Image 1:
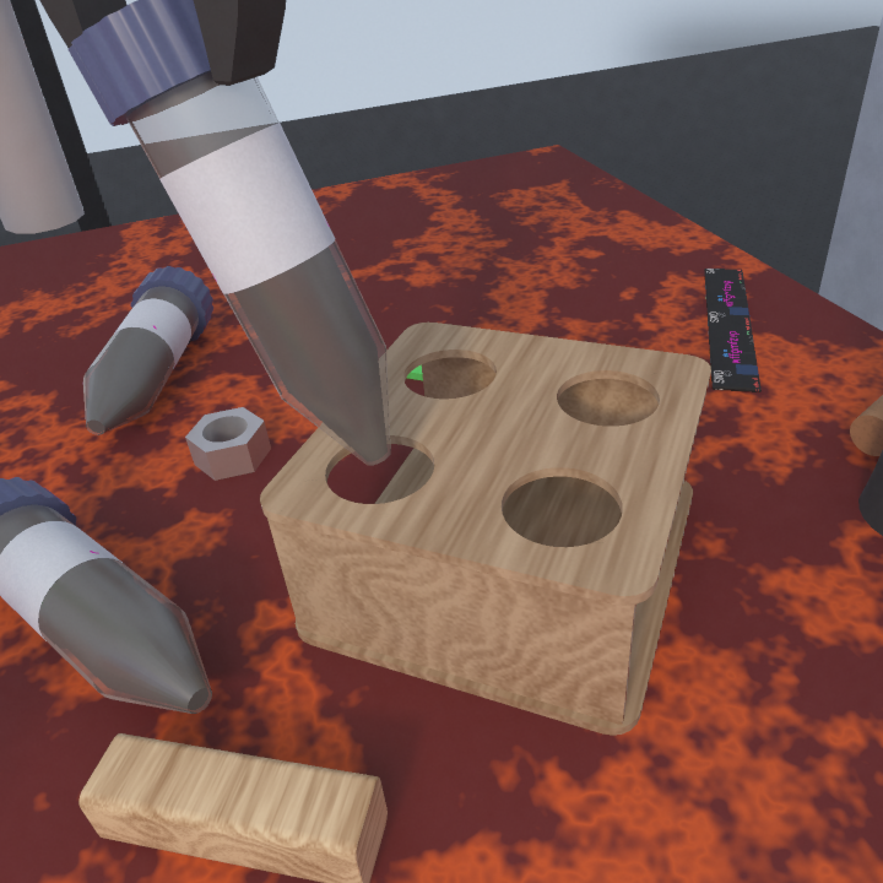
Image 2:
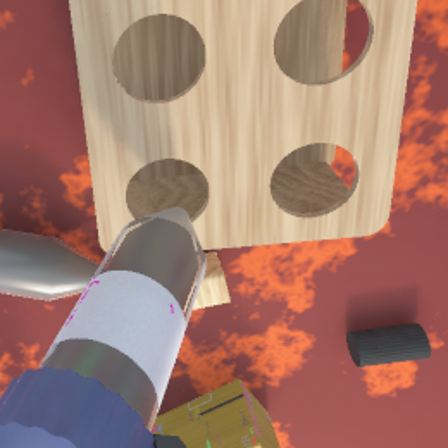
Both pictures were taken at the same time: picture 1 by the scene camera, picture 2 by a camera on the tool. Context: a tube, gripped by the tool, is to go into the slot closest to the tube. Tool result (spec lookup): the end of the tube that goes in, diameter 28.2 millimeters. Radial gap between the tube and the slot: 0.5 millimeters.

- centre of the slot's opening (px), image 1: (379, 467)
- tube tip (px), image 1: (378, 457)
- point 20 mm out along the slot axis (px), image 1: (369, 405)
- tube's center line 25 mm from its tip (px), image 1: (334, 372)
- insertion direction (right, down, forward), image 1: [0.08, 0.80, 0.59]
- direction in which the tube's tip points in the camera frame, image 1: [0.39, 0.83, 0.39]
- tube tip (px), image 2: (178, 216)
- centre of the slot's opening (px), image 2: (167, 195)
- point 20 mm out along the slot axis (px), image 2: (175, 227)
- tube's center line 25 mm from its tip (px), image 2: (159, 256)
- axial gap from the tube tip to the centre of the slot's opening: 7.1 mm
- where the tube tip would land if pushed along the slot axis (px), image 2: (175, 205)
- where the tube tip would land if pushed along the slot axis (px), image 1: (381, 479)

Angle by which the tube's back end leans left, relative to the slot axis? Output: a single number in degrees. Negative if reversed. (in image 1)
17

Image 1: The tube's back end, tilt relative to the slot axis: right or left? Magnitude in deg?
17 degrees left

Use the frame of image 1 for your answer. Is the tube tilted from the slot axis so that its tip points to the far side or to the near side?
near side

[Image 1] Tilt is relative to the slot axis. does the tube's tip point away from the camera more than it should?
no

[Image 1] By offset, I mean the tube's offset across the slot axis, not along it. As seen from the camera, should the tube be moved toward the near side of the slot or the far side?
far

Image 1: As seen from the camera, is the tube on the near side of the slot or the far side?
near
